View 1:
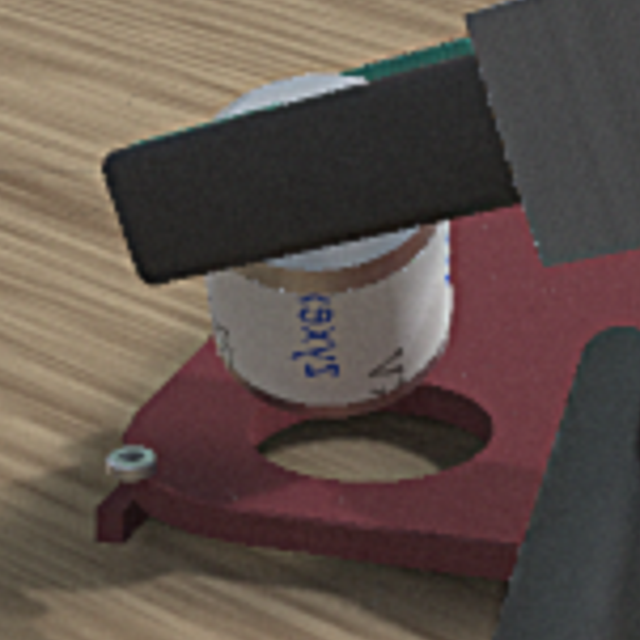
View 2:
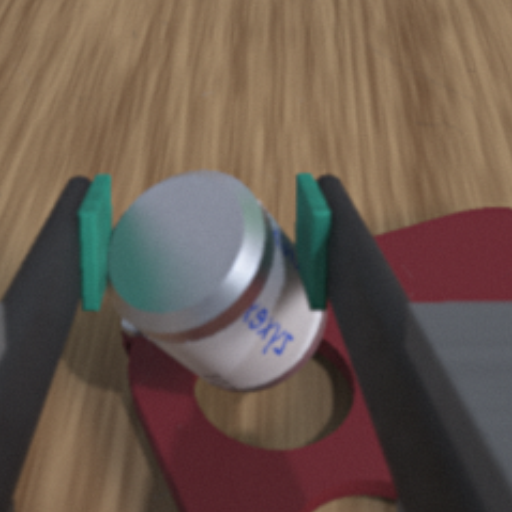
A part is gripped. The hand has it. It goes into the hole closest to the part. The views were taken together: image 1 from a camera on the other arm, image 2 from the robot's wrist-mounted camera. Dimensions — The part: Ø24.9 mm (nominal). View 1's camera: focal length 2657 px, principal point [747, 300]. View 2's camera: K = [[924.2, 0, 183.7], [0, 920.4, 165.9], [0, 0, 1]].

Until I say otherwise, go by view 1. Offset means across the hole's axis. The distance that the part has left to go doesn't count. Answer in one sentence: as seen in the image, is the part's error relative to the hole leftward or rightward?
Its error is leftward.
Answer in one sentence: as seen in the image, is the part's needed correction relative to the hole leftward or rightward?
Its needed correction is rightward.
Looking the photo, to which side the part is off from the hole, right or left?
Left
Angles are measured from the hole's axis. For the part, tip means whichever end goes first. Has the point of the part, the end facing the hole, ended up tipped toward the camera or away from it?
Away from it
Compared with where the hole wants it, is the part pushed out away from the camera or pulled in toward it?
Pulled in
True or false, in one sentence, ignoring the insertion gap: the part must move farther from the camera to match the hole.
True, it must move farther from the camera.
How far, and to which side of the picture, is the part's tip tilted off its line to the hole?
3° to the right
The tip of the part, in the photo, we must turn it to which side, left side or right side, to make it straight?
left
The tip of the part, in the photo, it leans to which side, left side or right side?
right
